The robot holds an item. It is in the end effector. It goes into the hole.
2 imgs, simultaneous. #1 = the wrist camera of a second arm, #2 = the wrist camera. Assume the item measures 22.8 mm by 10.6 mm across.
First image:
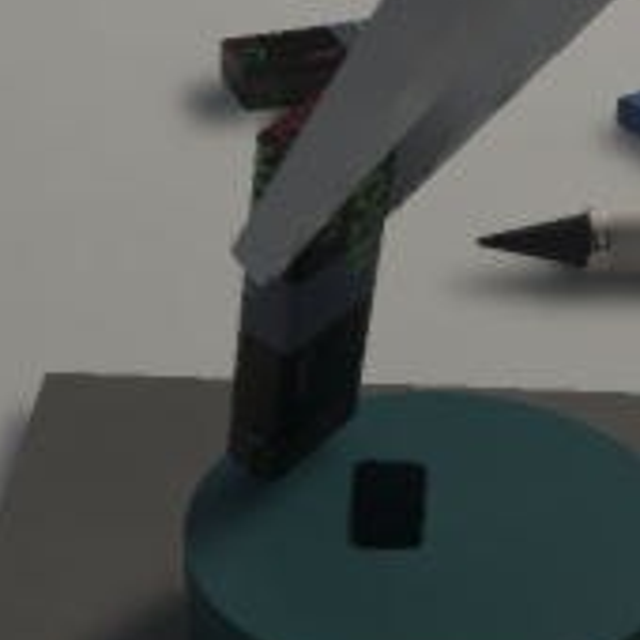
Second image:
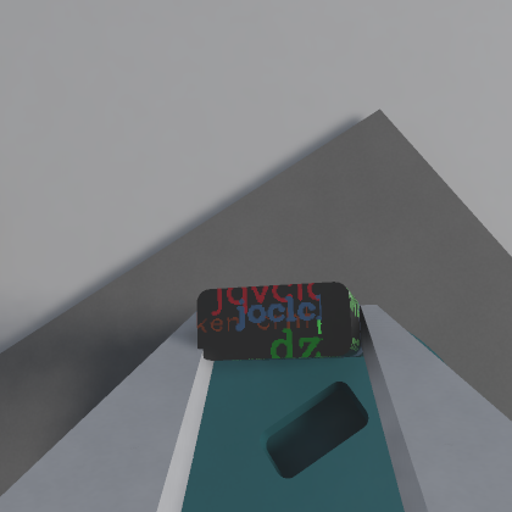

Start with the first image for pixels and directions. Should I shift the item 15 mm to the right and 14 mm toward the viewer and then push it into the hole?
No. Tilt the item's back end 6° to the left and 11° away from the viewer, pivoting on its tip. Roll it 33° anticlockwise, as seen from its back end. Then make that move, and push it straight in.
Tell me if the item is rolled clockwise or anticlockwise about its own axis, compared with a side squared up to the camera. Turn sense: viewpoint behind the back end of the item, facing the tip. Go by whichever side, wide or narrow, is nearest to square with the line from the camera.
Clockwise
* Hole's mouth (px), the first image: (387, 503)
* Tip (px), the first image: (292, 431)
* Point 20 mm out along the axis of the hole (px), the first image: (388, 394)
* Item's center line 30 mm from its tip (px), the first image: (309, 288)
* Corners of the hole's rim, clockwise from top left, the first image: (354, 459), (428, 462), (422, 551), (343, 547)
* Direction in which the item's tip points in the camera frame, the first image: [-0.10, 0.71, 0.70]
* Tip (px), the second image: (319, 334)
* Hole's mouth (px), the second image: (314, 428)
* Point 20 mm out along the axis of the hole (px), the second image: (309, 417)
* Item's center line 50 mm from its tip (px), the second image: (284, 325)
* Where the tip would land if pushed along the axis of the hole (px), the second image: (320, 339)
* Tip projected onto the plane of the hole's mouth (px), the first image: (292, 453)
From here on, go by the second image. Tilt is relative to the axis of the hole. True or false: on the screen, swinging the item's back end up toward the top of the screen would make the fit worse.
False
